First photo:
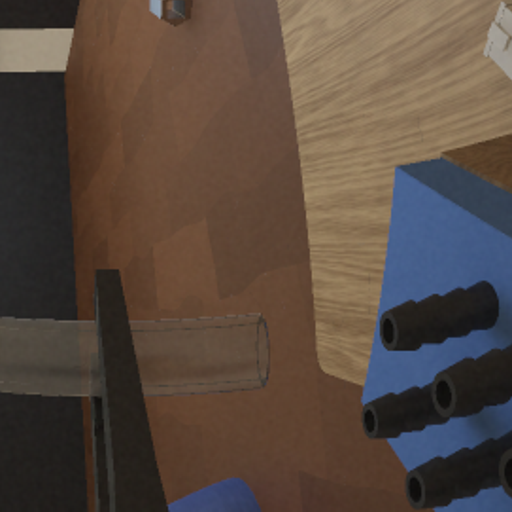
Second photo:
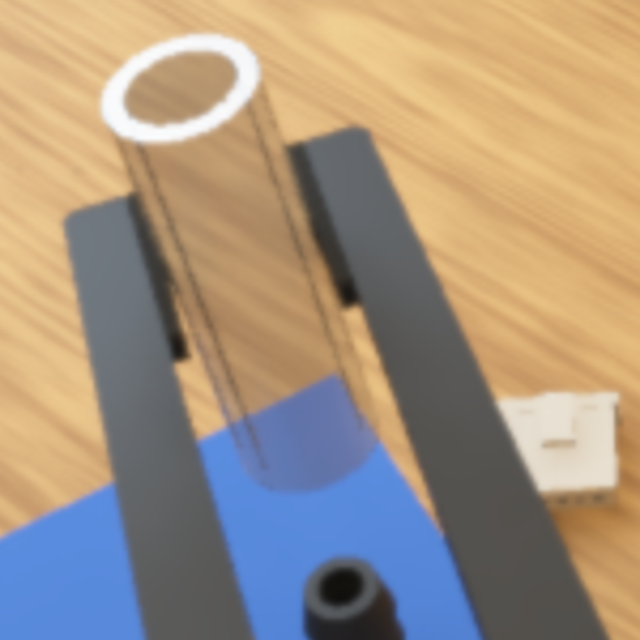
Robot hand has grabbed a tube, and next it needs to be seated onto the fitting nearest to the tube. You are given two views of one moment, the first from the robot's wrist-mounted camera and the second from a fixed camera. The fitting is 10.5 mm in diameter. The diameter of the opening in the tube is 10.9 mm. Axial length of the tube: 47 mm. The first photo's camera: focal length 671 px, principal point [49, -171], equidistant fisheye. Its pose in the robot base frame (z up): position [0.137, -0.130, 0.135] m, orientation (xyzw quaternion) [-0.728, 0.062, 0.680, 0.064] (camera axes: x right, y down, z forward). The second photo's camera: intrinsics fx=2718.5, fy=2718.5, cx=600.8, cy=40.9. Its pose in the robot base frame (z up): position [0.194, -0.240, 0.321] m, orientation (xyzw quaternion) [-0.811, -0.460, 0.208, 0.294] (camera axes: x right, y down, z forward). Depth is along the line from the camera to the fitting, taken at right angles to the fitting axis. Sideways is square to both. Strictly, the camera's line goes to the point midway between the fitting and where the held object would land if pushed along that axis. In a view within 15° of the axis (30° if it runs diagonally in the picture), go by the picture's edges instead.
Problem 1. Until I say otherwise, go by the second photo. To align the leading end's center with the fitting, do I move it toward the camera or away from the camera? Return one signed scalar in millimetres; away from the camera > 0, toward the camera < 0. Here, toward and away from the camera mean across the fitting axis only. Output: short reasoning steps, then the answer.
The second photo: leading end at [311, 440], fitting at [341, 586]
The first photo: leading end at [262, 350], fitting at [388, 331]
Let g be the gap along the axis, d the offset away from the second photo's camera, and s the offset to the right in the second photo
s ≈ 1.5 mm
In the second photo it looks 14.9 mm out along the axis: 0.62 g + 0.79 d = 14.9
In the first photo it looks 22.1 mm out along the axis: 0.91 g + 0.28 d - 0.3 s = 22.1
Solving: g = 25.0 mm, d = -0.8 mm
=> 0.8

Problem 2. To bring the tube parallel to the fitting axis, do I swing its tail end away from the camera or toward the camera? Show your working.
Leading end at [311, 440]
30 mm back along its center line: [231, 226]
If it were straight, that would be at [250, 239]
The difference has a component of 18.6 px away from the camera
At about 7.41 px/mm, that's 18.6 / 7.41 = 2.5 mm
Its tail end leans asin(2.5 / 30) = 5° that way, so its leading end points toward the camera
=> toward

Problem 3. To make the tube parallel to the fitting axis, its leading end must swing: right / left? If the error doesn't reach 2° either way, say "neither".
left

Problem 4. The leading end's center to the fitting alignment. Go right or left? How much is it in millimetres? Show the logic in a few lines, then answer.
Leading end at [311, 440], fitting at [341, 586]
Gap along the axis ≈ 24.9 mm
Pushed straight on, it lands at [355, 586]
Its miss has a component of 13.6 px right
Scale that way ≈ 9.38 px/mm
Offset = 13.6 / 9.38 = 1.4 mm
=> 1.4 mm left
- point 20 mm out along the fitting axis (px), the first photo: [287, 350]
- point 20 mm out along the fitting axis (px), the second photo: [305, 471]
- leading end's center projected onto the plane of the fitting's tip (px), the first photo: [390, 327]
